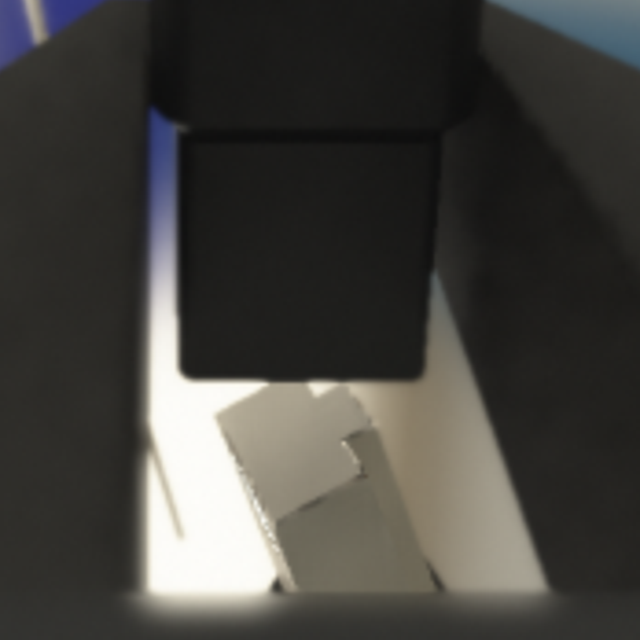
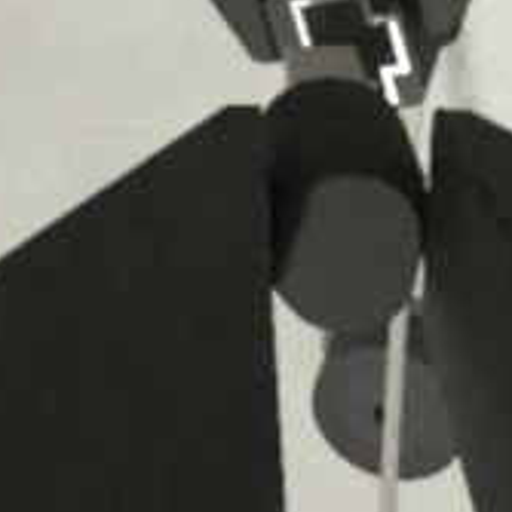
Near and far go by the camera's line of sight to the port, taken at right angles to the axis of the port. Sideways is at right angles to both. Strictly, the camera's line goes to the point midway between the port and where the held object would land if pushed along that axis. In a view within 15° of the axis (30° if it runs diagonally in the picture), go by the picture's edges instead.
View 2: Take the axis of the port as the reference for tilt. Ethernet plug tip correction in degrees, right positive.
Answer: 12
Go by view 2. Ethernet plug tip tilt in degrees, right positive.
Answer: -12
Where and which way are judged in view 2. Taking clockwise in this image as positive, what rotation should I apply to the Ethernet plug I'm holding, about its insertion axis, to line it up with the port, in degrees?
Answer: -18°
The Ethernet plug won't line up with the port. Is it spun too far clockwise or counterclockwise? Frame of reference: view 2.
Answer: It's spun 18° too far clockwise.
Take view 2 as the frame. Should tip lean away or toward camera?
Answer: toward
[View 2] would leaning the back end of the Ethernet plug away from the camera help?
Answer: yes
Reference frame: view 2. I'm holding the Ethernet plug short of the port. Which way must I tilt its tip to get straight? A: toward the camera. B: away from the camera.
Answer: A
